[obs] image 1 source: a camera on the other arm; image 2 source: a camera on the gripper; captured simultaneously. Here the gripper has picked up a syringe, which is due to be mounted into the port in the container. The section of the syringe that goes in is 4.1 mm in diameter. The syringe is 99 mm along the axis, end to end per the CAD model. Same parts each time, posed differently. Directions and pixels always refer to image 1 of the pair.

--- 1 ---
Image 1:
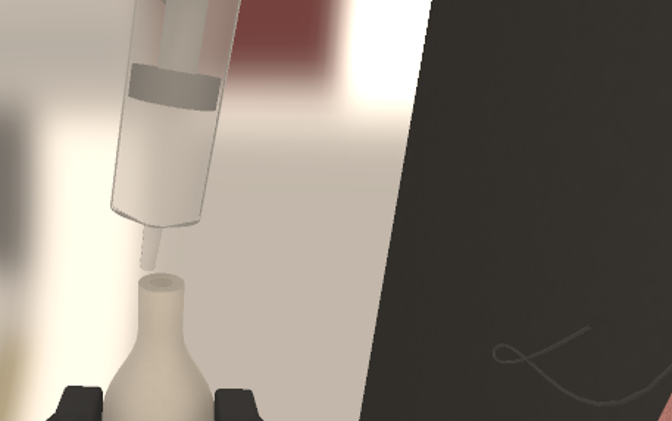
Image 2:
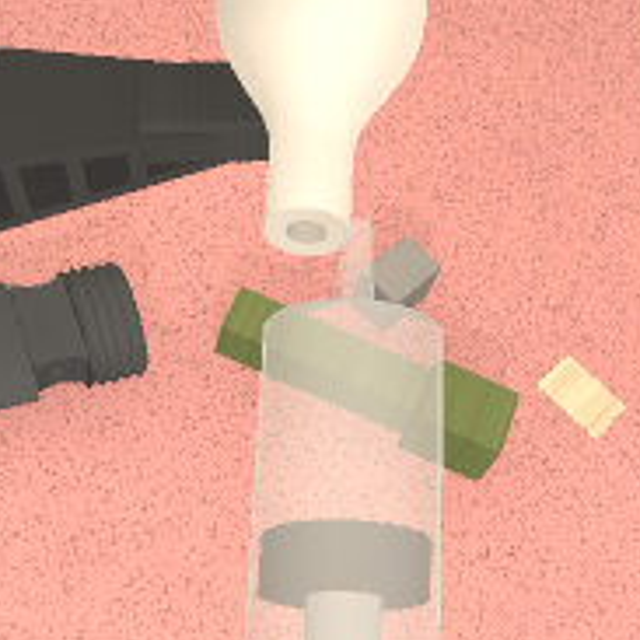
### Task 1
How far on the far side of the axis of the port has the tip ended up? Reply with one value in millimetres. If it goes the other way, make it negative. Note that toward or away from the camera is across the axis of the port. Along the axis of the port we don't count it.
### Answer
+5.8

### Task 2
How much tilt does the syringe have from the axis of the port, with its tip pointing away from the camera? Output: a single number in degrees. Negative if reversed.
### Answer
0

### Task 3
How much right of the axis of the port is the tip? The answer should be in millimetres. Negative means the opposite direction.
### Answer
-3.1

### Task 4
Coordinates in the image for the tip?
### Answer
[147, 267]

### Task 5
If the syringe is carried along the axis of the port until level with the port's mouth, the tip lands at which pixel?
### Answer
[147, 271]

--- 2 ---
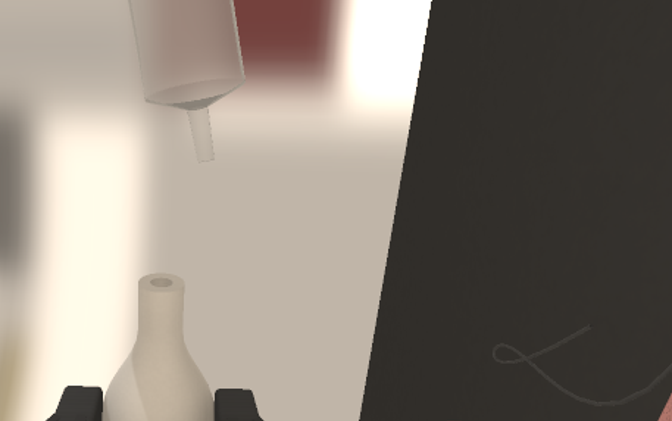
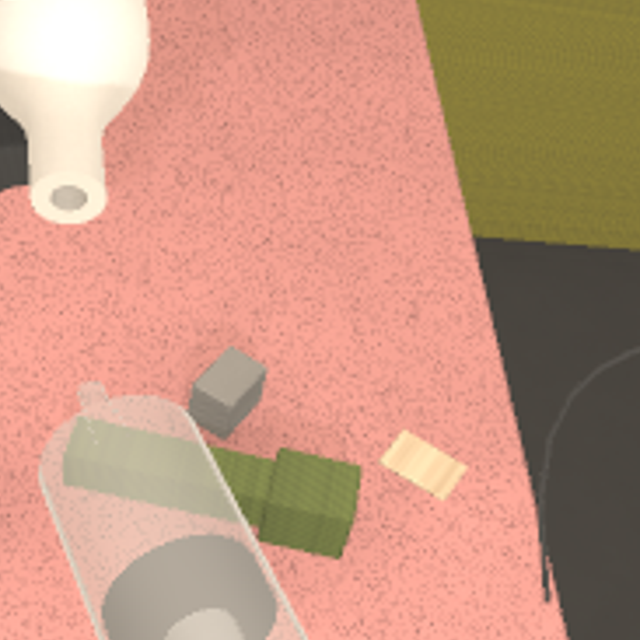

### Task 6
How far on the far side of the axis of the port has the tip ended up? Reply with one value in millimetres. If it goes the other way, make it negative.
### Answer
+0.4

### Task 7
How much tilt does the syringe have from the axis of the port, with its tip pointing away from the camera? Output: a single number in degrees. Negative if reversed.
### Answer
-14

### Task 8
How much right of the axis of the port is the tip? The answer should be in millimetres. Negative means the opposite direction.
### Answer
+8.0

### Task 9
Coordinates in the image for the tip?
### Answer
[206, 161]

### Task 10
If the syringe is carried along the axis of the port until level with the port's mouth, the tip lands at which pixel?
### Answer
[199, 283]

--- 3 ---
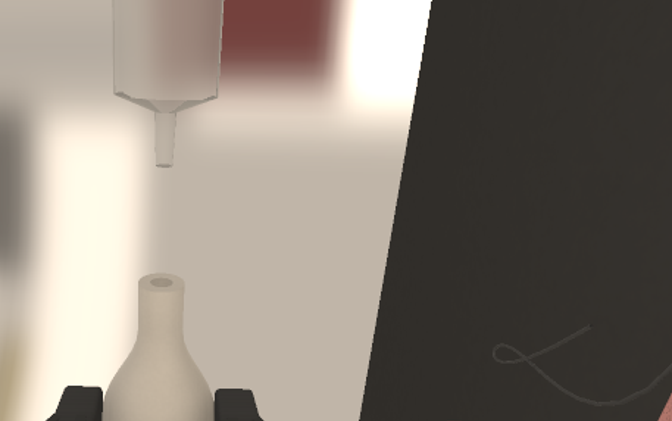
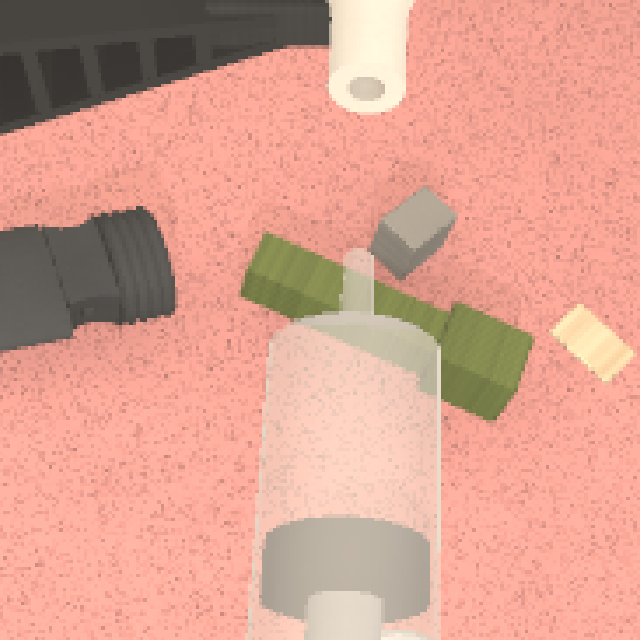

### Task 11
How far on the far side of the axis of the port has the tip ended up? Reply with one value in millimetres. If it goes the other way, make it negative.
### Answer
0.0

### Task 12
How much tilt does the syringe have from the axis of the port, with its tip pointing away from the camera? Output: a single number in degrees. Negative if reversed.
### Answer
0

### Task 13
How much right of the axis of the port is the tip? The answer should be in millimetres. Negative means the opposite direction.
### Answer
0.0

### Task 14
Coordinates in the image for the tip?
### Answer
[164, 165]

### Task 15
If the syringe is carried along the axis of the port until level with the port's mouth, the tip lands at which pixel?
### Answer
[161, 282]

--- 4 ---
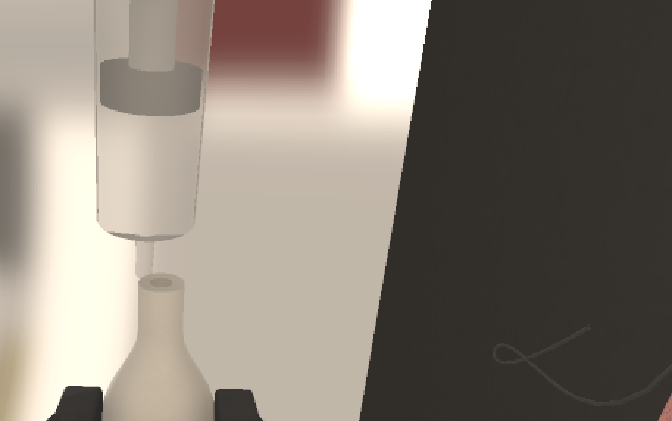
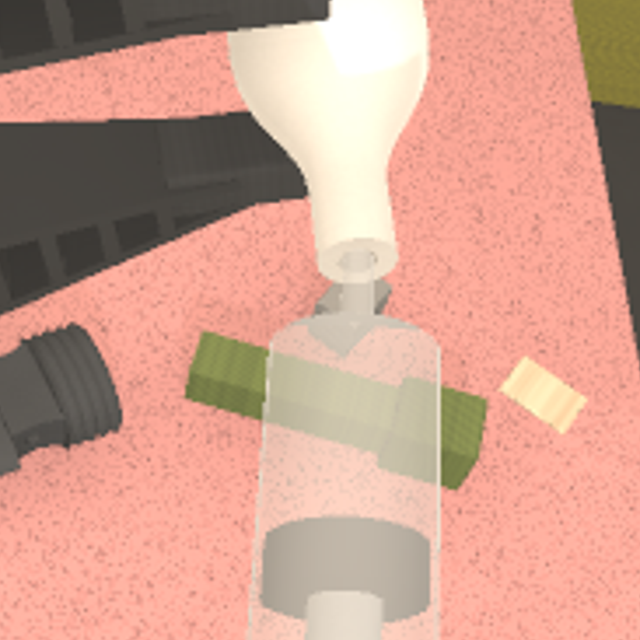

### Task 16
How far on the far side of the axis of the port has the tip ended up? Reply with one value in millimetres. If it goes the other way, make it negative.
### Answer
-0.1

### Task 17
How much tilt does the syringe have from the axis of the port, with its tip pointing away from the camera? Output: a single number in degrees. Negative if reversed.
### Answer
+8

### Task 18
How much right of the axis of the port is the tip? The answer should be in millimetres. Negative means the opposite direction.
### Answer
-3.7

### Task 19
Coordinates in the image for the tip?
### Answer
[144, 274]

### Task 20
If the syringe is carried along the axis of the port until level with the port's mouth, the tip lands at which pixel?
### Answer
[143, 282]

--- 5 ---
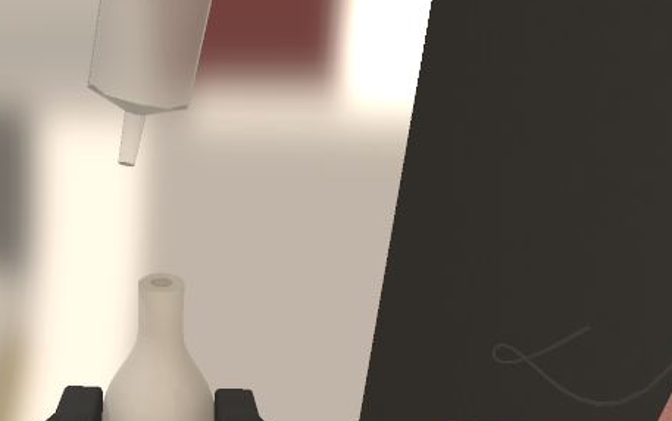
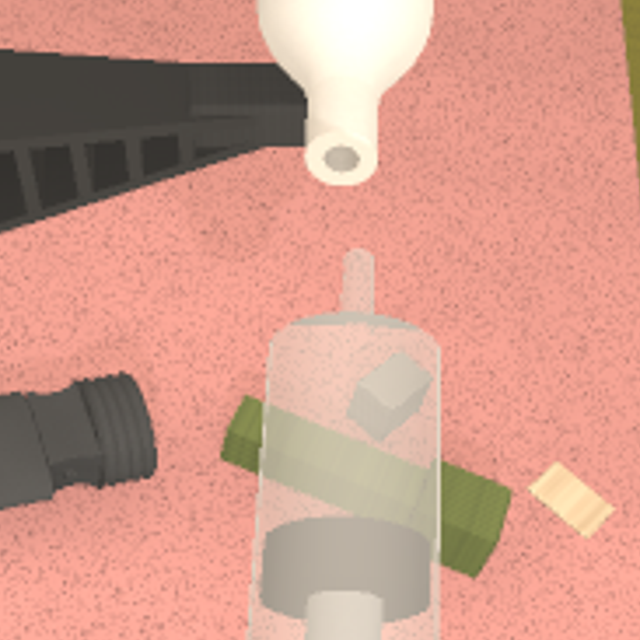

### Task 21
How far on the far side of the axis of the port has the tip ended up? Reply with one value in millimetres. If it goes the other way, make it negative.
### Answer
+2.6

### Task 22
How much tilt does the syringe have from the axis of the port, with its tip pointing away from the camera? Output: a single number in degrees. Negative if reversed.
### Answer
+2

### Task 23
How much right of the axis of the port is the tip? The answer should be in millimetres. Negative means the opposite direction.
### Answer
-7.4

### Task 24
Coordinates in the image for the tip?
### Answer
[126, 164]

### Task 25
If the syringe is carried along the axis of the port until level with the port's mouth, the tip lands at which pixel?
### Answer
[126, 277]
